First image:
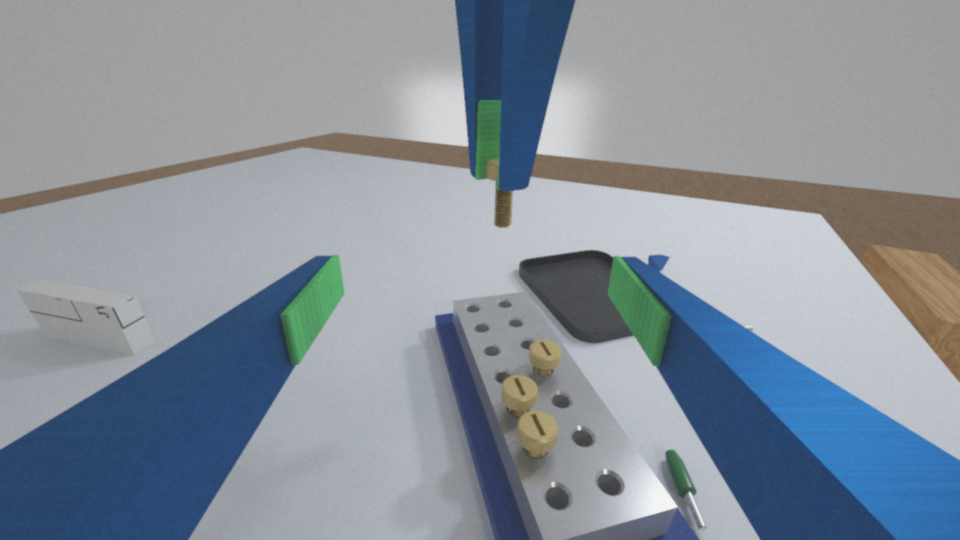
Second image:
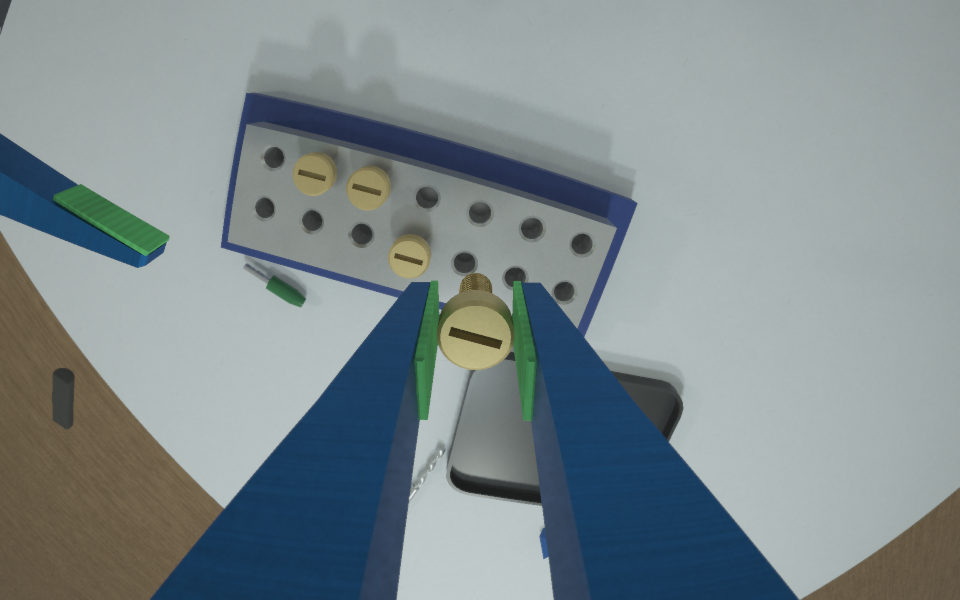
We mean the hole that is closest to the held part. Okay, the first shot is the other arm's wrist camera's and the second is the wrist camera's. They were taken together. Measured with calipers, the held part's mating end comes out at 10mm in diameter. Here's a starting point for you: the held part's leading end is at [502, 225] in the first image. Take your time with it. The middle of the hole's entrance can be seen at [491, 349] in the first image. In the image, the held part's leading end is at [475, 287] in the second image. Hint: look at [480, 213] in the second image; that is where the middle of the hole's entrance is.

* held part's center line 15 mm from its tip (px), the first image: [503, 198]
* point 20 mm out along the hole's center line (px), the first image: [492, 324]
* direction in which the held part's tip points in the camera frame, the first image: [-0.01, 0.88, 0.47]
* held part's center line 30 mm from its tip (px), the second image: [475, 330]
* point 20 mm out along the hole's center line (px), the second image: [480, 223]
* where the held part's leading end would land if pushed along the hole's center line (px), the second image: [476, 220]
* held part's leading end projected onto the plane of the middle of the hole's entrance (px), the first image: [497, 349]
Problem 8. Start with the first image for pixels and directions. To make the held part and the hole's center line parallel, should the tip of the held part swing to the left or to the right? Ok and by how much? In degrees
0 deg
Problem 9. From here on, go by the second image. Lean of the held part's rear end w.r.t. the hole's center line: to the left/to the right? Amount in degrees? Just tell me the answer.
0 deg
